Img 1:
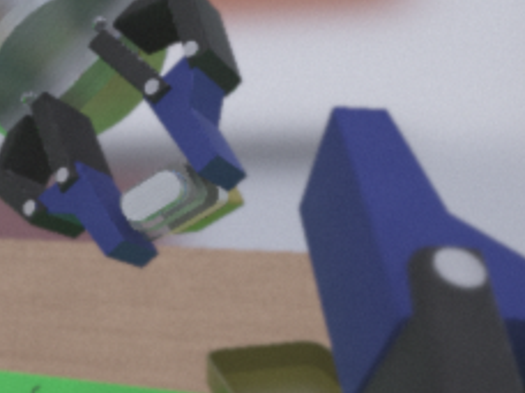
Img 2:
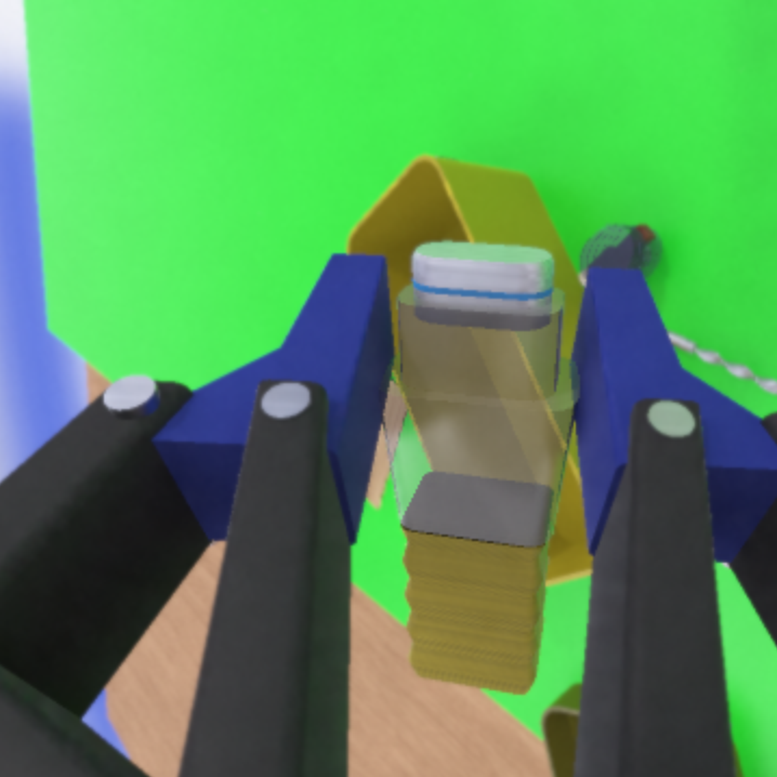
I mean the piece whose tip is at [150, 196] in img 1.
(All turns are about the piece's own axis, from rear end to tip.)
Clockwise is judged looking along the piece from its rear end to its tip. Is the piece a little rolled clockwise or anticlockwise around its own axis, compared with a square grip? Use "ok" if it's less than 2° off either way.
anticlockwise
